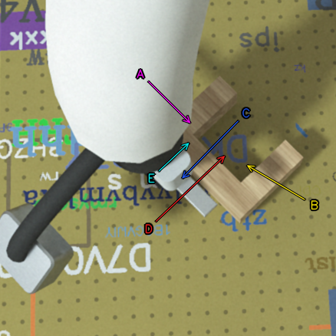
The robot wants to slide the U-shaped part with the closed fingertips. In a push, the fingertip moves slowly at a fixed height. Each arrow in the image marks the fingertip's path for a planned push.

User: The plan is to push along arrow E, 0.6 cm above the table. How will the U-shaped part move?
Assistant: It slides, and turns clockwise by about 15° (seen from above).
